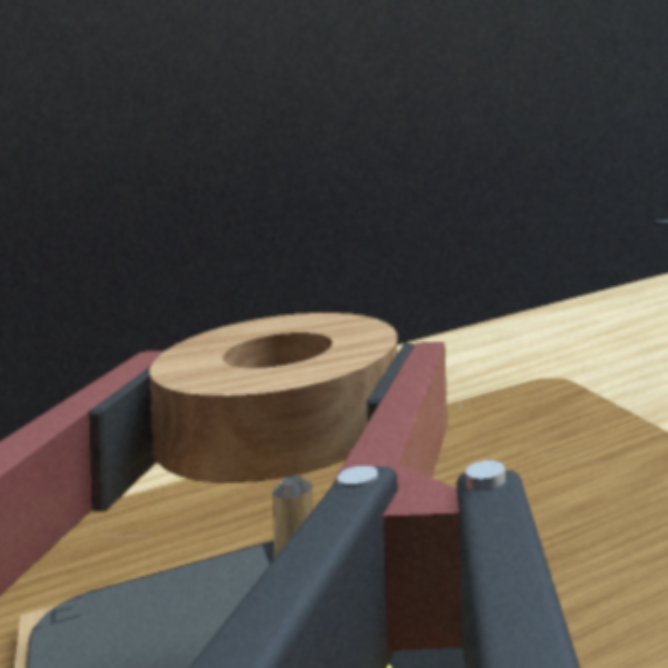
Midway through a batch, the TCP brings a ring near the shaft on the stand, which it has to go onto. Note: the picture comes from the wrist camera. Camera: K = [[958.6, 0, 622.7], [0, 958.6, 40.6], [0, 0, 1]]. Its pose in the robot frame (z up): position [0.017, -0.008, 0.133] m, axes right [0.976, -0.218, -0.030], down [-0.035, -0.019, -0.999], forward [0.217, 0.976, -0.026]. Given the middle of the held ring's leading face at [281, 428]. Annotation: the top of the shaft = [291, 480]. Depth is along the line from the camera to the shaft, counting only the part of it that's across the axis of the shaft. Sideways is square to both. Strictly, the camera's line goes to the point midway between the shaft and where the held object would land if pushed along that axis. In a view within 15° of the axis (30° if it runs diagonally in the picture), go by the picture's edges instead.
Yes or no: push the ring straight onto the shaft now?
Yes. It's lined up and straight, so push it straight on.

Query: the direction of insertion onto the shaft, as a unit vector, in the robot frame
[0.00, 0.00, -1.00]

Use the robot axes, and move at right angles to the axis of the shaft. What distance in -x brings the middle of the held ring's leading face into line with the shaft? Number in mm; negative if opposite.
-1

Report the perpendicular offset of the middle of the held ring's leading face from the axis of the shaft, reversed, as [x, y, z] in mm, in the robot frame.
[0.8, 4.0, 0.0]

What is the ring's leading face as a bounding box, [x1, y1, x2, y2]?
[154, 384, 398, 484]

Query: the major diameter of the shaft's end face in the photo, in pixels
21 px

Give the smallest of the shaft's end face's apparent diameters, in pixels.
9 px

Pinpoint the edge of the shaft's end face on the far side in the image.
[291, 475]

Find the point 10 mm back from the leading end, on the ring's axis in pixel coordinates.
[279, 370]

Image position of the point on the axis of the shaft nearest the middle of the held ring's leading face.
[289, 418]

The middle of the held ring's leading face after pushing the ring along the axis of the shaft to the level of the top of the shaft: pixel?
[284, 491]

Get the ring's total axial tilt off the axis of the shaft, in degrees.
0°
